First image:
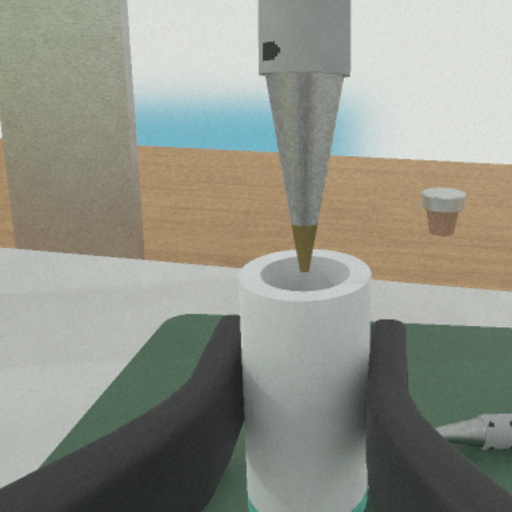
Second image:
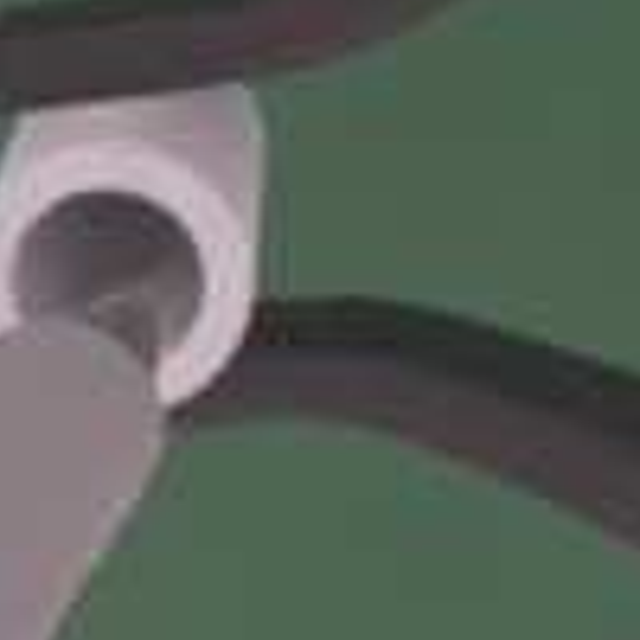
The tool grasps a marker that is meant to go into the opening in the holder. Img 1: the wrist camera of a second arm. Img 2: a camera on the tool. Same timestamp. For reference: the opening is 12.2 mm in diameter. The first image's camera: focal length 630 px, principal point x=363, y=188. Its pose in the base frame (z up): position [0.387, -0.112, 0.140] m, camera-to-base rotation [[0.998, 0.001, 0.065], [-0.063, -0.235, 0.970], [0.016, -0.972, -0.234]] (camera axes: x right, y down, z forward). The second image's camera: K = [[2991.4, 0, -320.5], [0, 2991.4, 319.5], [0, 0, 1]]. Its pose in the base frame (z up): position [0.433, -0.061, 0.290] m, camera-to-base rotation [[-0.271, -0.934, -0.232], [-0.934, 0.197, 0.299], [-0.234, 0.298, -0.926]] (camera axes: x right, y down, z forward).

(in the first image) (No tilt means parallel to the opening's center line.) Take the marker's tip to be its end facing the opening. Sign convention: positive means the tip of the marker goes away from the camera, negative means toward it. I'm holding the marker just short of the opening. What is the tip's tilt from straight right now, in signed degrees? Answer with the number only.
-9.5
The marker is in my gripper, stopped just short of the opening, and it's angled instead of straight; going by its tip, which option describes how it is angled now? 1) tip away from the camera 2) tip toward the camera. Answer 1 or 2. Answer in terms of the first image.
2
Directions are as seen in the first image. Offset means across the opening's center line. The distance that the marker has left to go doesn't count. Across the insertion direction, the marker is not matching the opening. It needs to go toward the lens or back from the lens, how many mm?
Back from the lens, 3.5 mm.
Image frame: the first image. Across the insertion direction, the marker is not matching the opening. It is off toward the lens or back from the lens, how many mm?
Toward the lens, 3.5 mm.
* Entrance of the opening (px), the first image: x=305, y=272
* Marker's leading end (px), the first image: x=304, y=271
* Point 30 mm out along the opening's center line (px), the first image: x=302, y=47
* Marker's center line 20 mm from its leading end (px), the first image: x=304, y=116
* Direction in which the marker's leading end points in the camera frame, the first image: [-0.01, 0.99, 0.10]
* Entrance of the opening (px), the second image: x=107, y=282
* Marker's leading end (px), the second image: x=160, y=278
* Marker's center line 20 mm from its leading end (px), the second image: x=82, y=387
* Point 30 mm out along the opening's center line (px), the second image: x=67, y=441
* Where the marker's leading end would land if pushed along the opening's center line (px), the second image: x=161, y=271
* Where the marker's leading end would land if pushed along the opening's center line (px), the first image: x=304, y=283
